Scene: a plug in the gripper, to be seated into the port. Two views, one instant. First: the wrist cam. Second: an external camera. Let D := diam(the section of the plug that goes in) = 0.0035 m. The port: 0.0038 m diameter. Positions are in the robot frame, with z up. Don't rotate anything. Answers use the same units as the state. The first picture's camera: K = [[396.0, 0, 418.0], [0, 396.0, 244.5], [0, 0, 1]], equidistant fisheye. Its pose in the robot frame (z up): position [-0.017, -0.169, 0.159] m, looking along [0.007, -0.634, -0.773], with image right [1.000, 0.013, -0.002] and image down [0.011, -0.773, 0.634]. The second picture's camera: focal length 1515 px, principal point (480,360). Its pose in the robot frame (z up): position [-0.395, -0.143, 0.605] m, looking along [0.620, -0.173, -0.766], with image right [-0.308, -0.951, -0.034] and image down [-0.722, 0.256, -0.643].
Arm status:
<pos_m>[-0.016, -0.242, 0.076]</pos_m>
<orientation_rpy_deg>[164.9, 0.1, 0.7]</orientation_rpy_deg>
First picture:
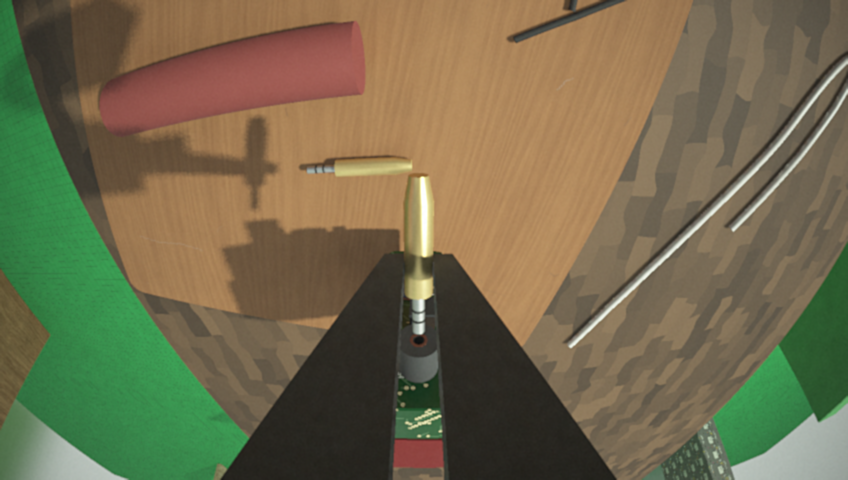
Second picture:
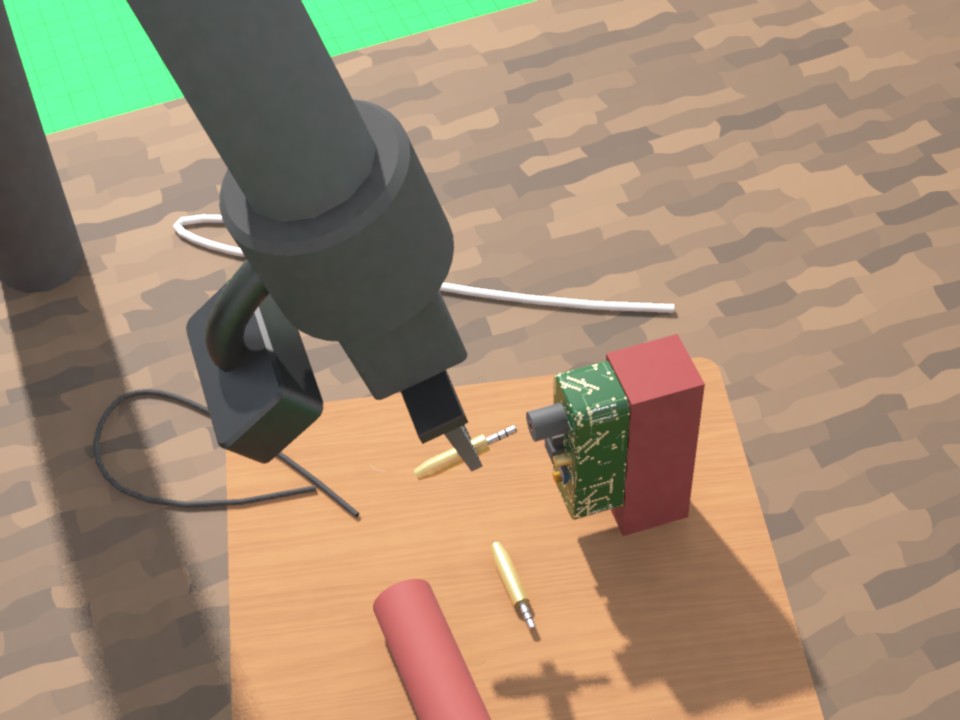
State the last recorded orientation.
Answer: [164.9, 0.1, 0.7]
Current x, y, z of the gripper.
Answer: [-0.016, -0.242, 0.076]
